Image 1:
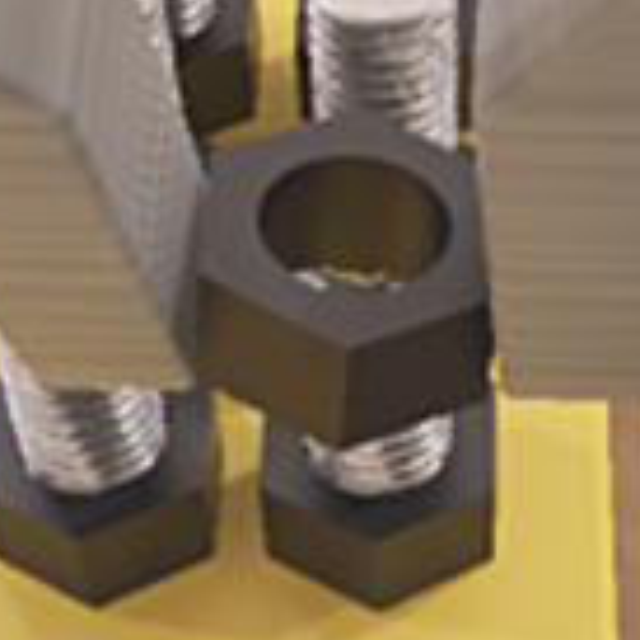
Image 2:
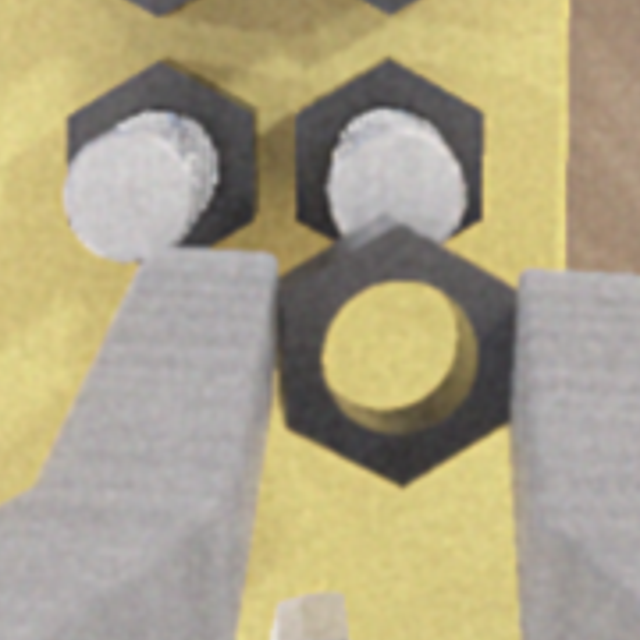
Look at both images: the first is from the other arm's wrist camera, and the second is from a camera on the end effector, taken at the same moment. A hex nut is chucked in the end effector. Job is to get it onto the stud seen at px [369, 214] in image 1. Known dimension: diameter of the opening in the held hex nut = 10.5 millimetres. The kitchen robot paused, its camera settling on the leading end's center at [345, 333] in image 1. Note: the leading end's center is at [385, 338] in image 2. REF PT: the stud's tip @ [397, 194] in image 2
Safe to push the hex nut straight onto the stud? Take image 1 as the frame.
Not yet. Tilt the hex nut's tail end 6° to the left, pivoting on its leading end. Shift the hex nut 2 mm to the right and 10 mm further from the camera. Then slide it straight on.
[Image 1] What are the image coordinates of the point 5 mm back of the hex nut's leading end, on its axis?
[350, 269]
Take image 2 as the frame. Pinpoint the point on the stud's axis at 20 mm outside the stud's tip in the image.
[407, 232]
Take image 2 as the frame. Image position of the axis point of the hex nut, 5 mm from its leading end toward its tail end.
[394, 349]
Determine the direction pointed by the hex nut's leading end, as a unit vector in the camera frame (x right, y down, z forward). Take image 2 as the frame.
[-0.24, -0.14, 0.96]
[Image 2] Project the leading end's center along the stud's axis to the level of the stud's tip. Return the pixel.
[385, 335]
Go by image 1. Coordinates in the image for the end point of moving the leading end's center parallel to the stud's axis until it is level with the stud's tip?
[346, 346]
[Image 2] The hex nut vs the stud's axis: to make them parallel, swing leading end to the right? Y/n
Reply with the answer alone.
Yes
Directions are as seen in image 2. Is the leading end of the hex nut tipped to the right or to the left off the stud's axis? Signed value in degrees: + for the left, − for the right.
6
